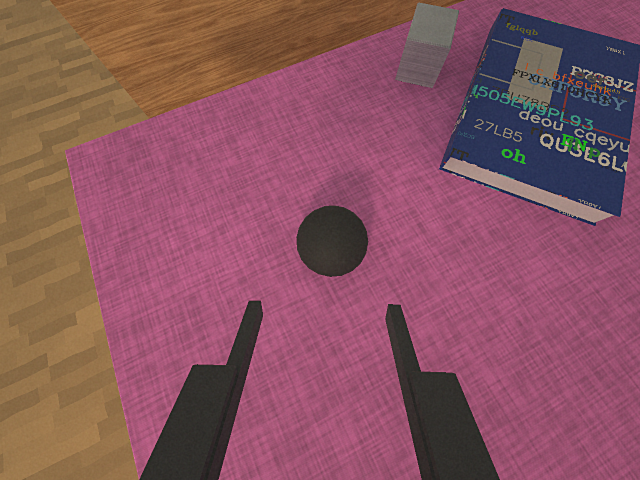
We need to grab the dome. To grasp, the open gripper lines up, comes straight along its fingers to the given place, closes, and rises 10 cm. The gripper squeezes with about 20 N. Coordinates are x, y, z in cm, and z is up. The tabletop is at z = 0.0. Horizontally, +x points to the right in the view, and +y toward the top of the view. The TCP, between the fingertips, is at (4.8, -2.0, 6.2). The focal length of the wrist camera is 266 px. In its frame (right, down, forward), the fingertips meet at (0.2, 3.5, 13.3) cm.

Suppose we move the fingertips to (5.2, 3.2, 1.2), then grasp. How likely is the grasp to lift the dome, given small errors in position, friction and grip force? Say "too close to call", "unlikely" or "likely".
too close to call

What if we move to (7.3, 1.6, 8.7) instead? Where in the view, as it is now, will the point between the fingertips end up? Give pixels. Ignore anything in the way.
(380, 222)

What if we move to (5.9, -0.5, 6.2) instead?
(346, 277)

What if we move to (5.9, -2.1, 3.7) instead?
(344, 313)

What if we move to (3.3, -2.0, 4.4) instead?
(297, 311)

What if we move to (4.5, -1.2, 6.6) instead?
(318, 291)

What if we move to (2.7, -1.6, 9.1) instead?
(272, 293)

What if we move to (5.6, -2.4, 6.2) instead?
(340, 317)
